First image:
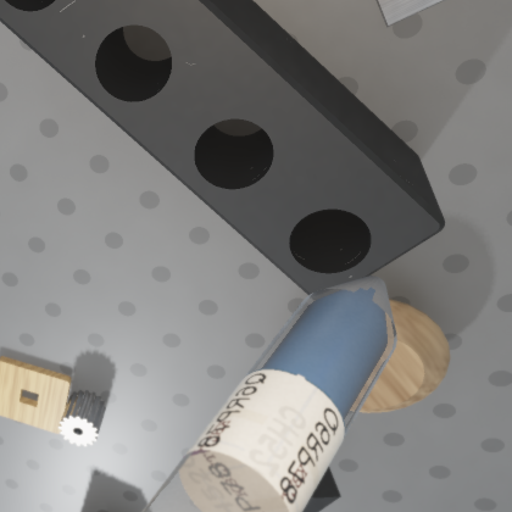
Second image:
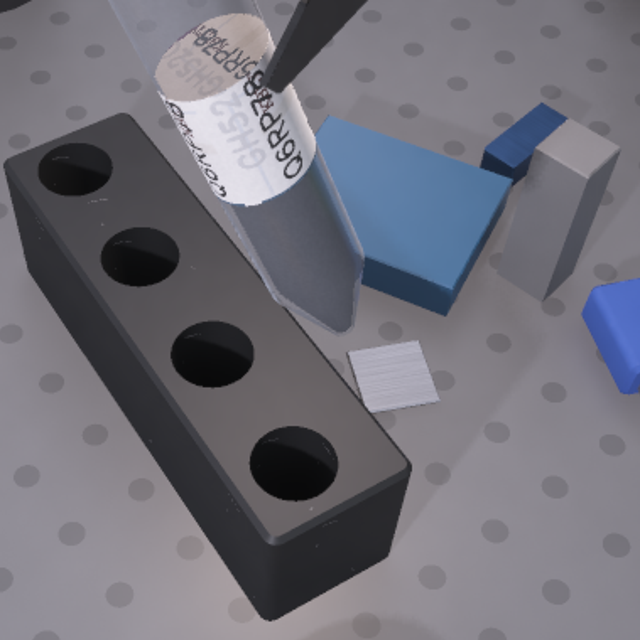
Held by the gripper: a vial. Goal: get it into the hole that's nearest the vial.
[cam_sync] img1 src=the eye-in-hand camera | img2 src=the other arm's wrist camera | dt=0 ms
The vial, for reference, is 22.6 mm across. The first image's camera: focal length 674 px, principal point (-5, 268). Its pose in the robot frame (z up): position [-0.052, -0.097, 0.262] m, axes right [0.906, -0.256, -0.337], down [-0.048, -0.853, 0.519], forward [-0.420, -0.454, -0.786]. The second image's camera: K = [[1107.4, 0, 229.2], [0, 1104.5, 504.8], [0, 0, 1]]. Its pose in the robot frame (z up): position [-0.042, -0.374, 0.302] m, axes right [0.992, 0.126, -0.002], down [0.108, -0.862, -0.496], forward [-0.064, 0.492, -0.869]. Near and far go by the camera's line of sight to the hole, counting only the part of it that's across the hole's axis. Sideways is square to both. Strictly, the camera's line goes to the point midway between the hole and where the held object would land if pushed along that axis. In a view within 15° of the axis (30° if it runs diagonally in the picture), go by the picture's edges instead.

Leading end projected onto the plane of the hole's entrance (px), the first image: (358, 207)
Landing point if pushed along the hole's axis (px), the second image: (329, 430)
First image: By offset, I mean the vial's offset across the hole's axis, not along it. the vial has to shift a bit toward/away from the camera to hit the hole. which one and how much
away, 10.8 mm
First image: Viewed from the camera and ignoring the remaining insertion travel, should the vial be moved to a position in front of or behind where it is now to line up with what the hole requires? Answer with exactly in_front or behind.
behind
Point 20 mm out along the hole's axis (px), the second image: (297, 421)
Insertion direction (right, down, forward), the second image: [0.00, 0.50, 0.87]
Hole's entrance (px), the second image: (293, 463)
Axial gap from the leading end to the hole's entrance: 44.6 mm
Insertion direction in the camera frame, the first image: [0.34, -0.52, 0.79]
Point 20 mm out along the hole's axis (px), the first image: (332, 274)
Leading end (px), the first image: (373, 285)
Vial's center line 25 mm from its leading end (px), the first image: (337, 339)
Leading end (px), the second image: (343, 326)
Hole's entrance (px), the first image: (329, 242)
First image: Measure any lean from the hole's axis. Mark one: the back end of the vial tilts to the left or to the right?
left
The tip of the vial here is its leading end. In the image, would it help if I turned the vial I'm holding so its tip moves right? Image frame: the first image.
No
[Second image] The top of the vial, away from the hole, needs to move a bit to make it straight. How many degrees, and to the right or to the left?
23° to the right
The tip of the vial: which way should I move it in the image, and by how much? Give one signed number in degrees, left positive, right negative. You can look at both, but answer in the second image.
23°
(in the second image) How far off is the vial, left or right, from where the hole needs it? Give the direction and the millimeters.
8.4 mm right
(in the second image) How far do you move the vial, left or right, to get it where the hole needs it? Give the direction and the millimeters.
8.4 mm left
